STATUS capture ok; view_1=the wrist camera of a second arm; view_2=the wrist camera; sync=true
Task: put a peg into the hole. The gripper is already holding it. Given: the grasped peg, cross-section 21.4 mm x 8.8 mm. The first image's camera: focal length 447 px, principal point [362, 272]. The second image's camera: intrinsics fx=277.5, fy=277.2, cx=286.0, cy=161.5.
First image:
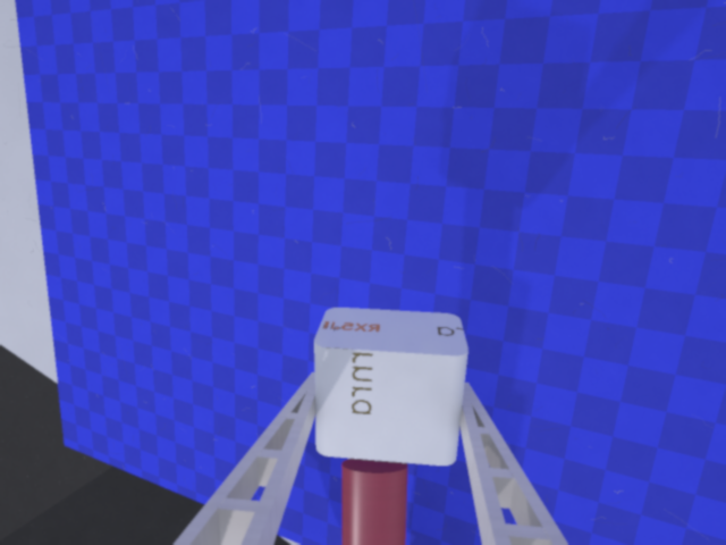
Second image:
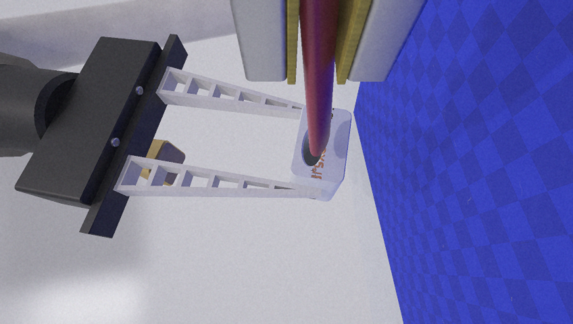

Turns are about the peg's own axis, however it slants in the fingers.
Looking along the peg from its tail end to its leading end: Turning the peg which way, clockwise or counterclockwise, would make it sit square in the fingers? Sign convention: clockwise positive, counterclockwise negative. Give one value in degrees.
-14.9
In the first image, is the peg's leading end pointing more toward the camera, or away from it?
Toward
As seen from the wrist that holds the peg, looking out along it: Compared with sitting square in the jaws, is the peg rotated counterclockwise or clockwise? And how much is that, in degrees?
14.9 deg clockwise
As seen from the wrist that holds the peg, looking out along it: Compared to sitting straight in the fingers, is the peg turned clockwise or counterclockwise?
Clockwise
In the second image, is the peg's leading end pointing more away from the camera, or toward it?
Away
